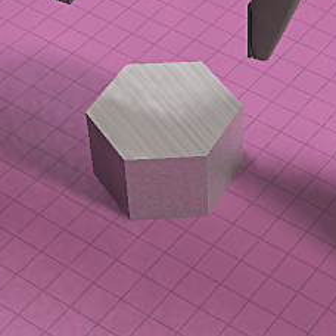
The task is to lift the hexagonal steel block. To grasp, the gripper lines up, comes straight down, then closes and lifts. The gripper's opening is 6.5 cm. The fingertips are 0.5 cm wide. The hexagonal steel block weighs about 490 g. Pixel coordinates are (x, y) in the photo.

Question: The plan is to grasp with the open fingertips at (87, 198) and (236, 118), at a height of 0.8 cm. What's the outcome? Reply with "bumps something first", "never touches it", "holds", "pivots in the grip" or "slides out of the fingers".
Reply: holds
